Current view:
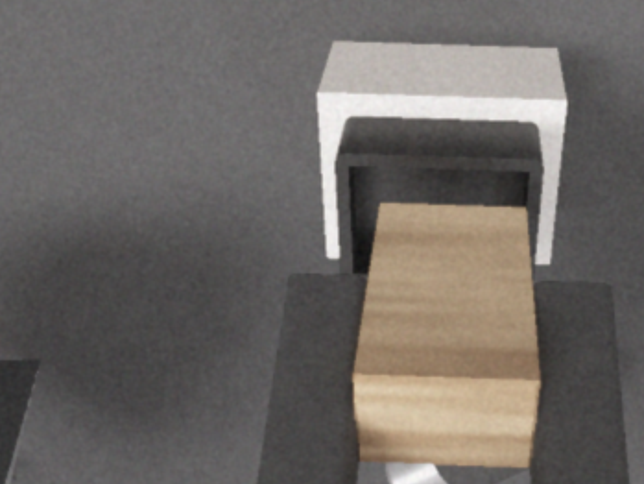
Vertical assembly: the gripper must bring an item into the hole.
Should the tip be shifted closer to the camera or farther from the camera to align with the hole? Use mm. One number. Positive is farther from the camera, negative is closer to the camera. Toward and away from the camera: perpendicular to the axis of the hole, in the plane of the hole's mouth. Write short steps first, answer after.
Tip at (451, 244), hole at (437, 224)
Gap along the axis ≈ 6.2 mm
Pushed straight in, it lands at (452, 218)
Its miss has a component of 7.1 px closer to the camera
Scale that way ≈ 5.52 px/mm
Offset = 7.1 / 5.52 = 1.3 mm
Answer: 1.3
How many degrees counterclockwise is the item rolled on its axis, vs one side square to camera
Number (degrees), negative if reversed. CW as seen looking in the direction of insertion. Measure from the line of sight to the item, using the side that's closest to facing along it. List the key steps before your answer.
Across its tip, its midline runs from (381, 241) to (522, 246)
Square to the camera, that would run from (381, 241) to (522, 246)
So it's rolled about 0°
Answer: 0
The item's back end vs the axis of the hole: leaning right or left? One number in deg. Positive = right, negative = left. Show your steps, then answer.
Tip at (451, 244)
30 mm back along its center line: (445, 407)
If it were straight, that would be at (446, 407)
The difference has a component of 0.6 px left
At about 8.88 px/mm, that's 0.6 / 8.88 = 0.1 mm
Its back end leans asin(0.1 / 30) = 0° that way
Answer: 0
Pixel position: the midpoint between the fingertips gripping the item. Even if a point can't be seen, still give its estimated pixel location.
(449, 300)
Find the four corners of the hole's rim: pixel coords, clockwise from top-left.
(348, 165), (529, 171), (520, 279), (352, 273)
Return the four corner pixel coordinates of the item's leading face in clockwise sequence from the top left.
(380, 201), (525, 206), (519, 284), (382, 279)
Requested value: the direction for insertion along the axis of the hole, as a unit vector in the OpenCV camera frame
[0.02, -0.53, 0.85]
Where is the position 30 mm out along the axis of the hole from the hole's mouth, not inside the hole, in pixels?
(429, 374)
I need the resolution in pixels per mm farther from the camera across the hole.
5.5
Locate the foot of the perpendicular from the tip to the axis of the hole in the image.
(436, 250)
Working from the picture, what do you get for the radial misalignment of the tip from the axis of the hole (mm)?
2.5
